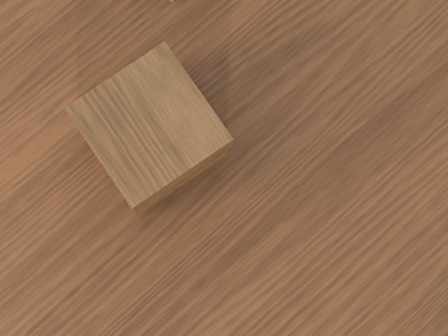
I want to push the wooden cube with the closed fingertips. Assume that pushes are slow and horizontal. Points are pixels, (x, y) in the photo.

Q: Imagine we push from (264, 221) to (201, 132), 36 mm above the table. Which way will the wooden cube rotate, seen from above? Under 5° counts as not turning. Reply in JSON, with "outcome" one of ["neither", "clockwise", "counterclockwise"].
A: {"outcome": "counterclockwise"}
